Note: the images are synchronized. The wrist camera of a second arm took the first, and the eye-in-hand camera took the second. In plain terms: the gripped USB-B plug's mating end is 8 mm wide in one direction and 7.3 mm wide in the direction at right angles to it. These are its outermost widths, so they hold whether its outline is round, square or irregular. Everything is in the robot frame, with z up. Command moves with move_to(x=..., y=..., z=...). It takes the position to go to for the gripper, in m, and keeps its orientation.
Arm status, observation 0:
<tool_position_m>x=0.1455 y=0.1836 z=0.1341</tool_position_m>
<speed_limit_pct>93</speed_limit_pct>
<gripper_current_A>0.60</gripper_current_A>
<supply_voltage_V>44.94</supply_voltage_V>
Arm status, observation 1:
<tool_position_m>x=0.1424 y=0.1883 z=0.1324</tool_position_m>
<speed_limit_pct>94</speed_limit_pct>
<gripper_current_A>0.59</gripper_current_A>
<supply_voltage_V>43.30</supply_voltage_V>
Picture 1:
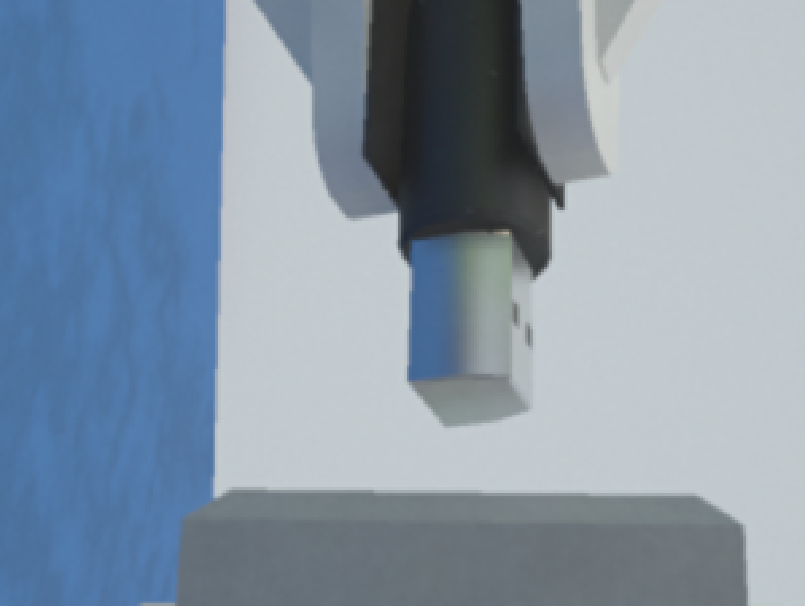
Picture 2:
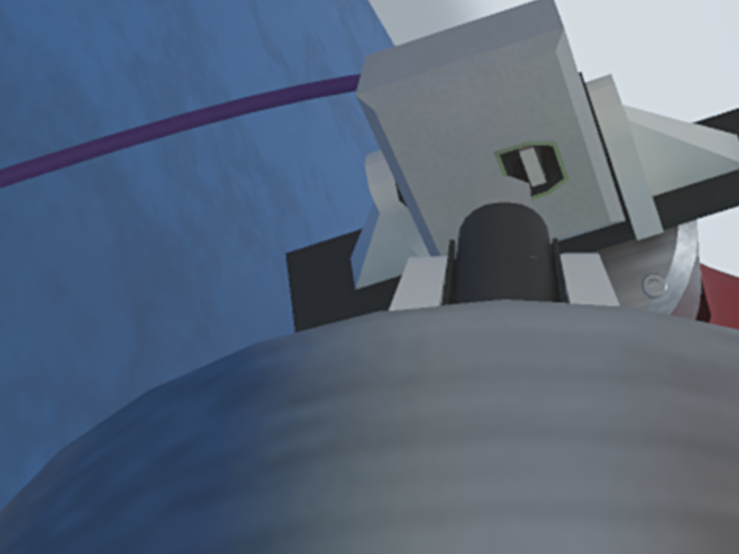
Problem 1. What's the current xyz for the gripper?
x=0.1424 y=0.1883 z=0.1324
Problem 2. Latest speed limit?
94%
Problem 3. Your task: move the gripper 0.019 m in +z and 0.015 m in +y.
move_to(x=0.1424, y=0.2033, z=0.1514)
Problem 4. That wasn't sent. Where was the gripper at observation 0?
x=0.1455 y=0.1836 z=0.1341
